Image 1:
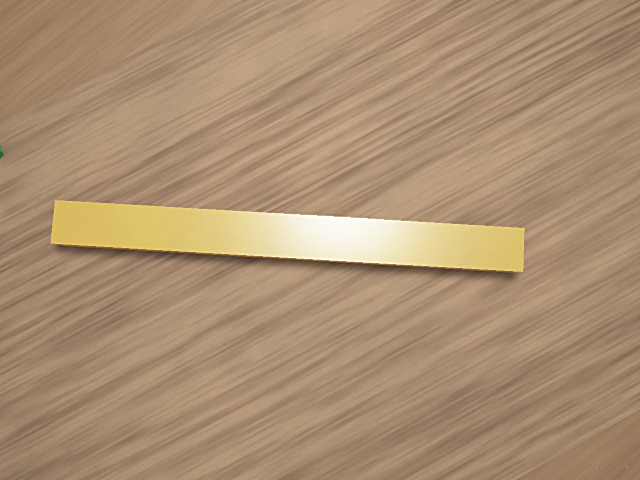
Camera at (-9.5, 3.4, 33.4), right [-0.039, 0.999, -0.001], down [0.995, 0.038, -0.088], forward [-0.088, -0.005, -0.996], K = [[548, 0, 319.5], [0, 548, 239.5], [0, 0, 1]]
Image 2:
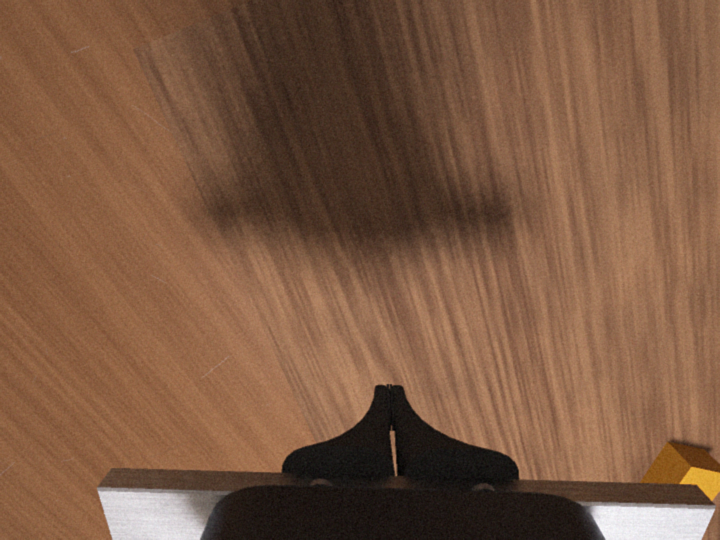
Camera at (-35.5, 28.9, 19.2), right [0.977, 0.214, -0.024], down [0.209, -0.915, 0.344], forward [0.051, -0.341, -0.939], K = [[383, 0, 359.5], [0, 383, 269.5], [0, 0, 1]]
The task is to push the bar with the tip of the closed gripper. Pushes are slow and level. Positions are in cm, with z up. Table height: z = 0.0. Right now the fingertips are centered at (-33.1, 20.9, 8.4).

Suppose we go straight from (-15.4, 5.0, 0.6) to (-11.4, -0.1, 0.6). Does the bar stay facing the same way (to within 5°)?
Yes
